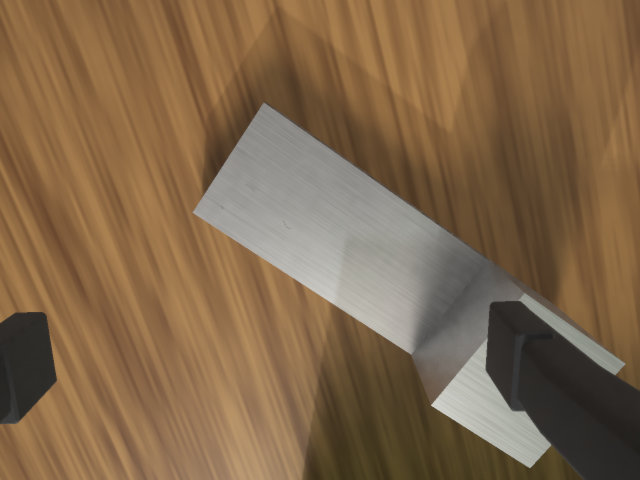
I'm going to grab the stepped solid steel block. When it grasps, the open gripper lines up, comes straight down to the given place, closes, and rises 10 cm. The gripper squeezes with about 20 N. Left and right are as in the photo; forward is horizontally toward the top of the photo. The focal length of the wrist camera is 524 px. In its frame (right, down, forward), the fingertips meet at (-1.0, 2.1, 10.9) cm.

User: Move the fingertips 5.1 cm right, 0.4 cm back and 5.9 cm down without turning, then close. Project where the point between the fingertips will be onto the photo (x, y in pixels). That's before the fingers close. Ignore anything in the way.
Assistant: (445, 272)

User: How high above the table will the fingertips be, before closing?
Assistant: 0.5 cm

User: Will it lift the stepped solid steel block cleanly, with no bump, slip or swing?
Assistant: No.
